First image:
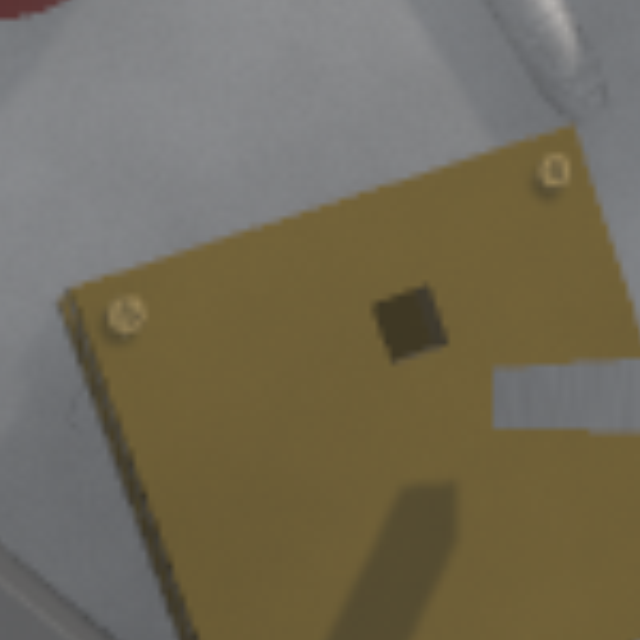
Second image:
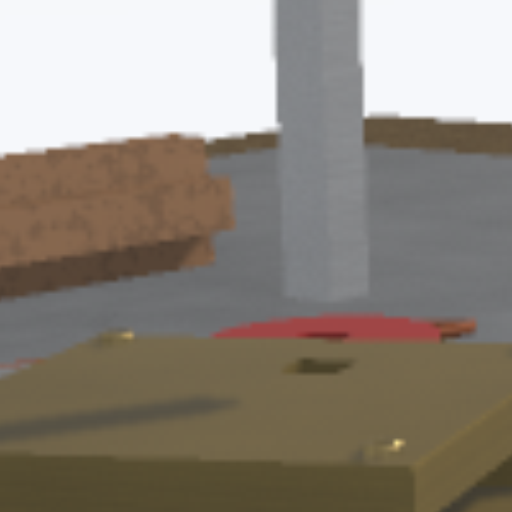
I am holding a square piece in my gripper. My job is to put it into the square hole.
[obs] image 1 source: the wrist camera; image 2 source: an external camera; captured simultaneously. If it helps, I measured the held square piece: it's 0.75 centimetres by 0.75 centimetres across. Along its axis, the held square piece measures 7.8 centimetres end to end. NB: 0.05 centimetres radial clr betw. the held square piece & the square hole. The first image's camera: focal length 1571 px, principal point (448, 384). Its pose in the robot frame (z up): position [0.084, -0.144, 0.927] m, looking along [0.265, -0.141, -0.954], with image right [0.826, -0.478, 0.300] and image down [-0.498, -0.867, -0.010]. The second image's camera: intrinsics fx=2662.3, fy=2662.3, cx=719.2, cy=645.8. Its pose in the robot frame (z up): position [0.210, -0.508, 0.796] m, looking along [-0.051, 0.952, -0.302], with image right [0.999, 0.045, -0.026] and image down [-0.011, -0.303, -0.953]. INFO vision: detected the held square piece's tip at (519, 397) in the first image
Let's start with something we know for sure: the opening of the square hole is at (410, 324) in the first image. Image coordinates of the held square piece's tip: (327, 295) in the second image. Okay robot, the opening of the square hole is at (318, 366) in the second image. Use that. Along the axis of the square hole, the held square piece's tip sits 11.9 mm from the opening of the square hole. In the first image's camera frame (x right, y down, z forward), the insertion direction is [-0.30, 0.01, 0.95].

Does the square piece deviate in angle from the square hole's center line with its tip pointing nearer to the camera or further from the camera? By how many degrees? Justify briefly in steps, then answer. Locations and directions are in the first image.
If it were straight, the square piece would be seen about 20° from end-on
It's seen about 22° from end-on
Its tail end leans 22 - 20 = 2° further from the camera, so its tip points nearer to the camera
Answer: 2° nearer

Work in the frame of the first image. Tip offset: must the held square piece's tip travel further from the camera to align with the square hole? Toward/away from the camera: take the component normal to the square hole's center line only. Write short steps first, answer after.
The first image: tip at (519, 397), square hole at (410, 324)
The second image: tip at (327, 295), square hole at (318, 366)
Let g be the gap along the axis, d the offset away from the first image's camera, and s the offset downward in the first image
s ≈ 10.6 mm
In the first image it looks 12.1 mm out along the axis: 0.28 g + 0.96 d - 0.09 s = 12.1
In the second image it looks 8.9 mm out along the axis: 0.98 g - 0.12 d - 0.16 s = 8.9
Solving: g = 12.0 mm, d = 10.1 mm
Answer: No

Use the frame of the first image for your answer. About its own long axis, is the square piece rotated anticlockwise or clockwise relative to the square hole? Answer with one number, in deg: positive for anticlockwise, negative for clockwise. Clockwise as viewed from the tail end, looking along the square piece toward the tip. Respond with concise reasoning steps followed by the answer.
Across its tip, its midline runs from (518, 368) to (520, 427)
Matched to the square hole, that would run from (510, 370) to (528, 425)
So it's rolled about 18° clockwise
Answer: -18

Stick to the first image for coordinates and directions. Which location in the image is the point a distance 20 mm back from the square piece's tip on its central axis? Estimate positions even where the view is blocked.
(585, 396)

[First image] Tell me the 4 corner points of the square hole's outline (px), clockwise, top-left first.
(370, 304), (429, 284), (449, 344), (391, 365)

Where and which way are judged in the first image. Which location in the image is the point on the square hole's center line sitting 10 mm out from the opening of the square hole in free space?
(432, 320)

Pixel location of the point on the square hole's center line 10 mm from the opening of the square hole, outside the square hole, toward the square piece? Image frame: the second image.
(312, 291)

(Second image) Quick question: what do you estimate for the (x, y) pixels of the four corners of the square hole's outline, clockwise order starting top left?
(275, 372), (300, 359), (359, 360), (337, 373)

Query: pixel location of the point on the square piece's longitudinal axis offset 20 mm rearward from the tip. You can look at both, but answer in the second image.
(321, 134)

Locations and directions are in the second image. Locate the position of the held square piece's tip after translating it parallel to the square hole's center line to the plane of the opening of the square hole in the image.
(333, 388)

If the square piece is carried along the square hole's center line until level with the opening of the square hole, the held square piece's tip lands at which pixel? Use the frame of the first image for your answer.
(488, 397)
